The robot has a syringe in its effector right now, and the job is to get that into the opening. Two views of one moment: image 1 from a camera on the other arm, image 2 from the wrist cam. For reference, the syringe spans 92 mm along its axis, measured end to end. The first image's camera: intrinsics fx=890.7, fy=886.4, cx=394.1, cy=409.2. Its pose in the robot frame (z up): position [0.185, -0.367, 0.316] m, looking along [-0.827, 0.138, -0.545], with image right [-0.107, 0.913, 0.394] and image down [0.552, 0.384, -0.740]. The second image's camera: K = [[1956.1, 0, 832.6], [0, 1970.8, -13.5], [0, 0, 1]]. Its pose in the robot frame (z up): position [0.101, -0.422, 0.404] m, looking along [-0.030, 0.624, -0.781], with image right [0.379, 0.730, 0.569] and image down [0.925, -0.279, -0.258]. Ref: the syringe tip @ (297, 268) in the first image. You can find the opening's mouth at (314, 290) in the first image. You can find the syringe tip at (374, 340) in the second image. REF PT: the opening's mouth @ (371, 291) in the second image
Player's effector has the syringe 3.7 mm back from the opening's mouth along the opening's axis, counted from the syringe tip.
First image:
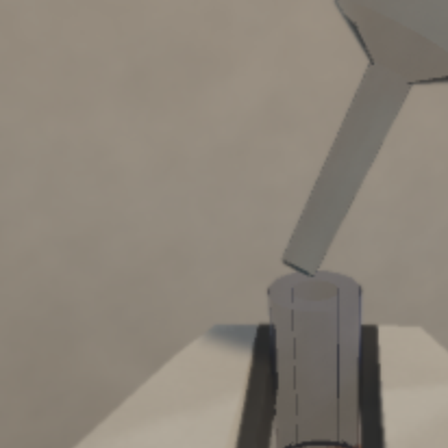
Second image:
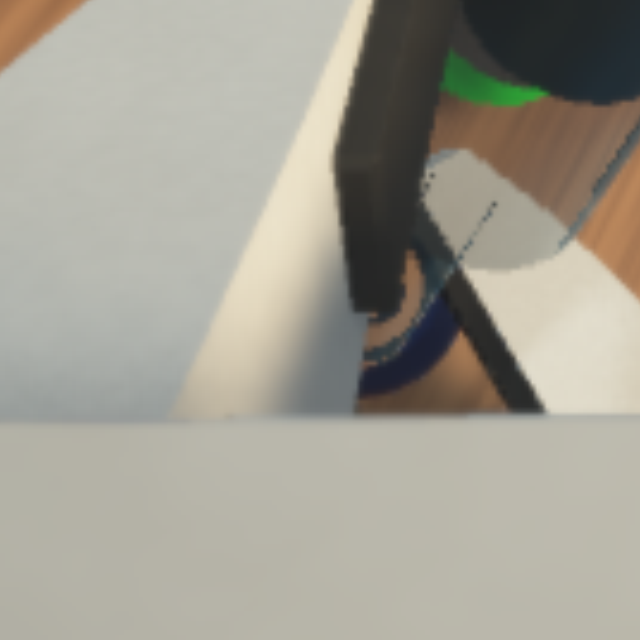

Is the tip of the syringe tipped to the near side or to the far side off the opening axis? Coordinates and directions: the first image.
Near side

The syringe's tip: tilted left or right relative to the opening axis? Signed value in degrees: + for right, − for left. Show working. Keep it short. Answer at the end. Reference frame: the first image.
Tip at (297, 268)
20 mm back along its center line: (391, 72)
If it were straight, that would be at (290, 49)
The difference has a component of 104.1 px right
At about 11.45 px/mm, that's 104.1 / 11.45 = 9.1 mm
Its back end leans asin(9.1 / 20) = 27° that way, so its tip points left
Answer: -27

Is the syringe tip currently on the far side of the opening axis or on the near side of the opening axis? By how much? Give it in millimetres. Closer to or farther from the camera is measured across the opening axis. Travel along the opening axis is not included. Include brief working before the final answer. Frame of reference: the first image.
Tip at (297, 268), opening at (314, 290)
Gap along the axis ≈ 3.7 mm
Pushed straight in, it lands at (298, 303)
Its miss has a component of 12.4 px to the near side
Scale that way ≈ 4.52 px/mm
Offset = 12.4 / 4.52 = 2.7 mm
Answer: 2.7 mm to the near side

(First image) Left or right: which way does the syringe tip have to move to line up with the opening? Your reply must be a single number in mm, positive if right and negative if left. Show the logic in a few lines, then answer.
Tip at (297, 268), opening at (314, 290)
Gap along the axis ≈ 3.7 mm
Pushed straight in, it lands at (298, 303)
Its miss has a component of 16.7 px left
Scale that way ≈ 10.08 px/mm
Offset = 16.7 / 10.08 = 1.7 mm
Answer: 1.7
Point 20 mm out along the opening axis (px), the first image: (310, 86)
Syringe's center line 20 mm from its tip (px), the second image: (464, 188)
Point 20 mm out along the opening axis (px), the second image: (383, 295)
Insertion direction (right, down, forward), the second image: [-0.26, 0.14, 0.96]
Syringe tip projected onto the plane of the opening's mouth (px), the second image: (372, 338)
